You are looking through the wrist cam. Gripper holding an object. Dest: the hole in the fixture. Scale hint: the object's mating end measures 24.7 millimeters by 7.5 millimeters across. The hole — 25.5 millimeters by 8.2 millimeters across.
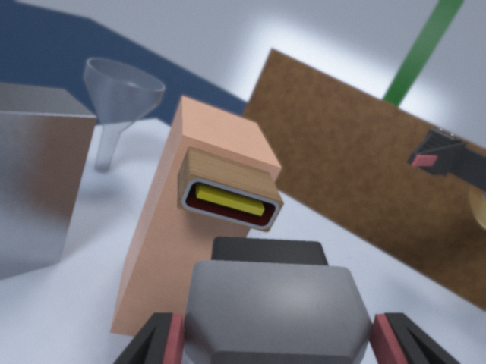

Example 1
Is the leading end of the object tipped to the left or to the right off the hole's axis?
right
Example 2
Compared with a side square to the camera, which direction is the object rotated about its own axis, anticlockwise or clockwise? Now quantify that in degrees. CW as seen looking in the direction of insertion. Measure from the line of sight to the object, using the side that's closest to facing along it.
clockwise, 11 deg
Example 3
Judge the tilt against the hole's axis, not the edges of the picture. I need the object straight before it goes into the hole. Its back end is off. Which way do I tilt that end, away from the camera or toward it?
Away from the camera.
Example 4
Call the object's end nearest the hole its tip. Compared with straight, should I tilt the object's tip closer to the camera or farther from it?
Closer to the camera.
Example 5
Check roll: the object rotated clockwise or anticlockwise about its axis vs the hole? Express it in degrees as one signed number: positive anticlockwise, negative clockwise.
19
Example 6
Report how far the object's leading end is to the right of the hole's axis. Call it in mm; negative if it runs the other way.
5.3
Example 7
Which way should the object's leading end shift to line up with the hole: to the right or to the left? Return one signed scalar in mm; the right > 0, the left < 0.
-5.3
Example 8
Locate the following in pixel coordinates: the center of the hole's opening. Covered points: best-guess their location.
(231, 205)
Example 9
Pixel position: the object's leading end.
(266, 251)
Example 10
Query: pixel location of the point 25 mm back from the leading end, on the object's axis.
(277, 343)
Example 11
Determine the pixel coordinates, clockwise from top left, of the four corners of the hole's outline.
(193, 179), (278, 205), (266, 227), (183, 205)
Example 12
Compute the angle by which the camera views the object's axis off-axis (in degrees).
37 deg
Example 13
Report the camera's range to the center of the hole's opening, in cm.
10.1 cm
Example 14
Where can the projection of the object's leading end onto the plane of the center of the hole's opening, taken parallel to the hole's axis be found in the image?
(250, 202)
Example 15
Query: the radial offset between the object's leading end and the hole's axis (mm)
5.3 mm
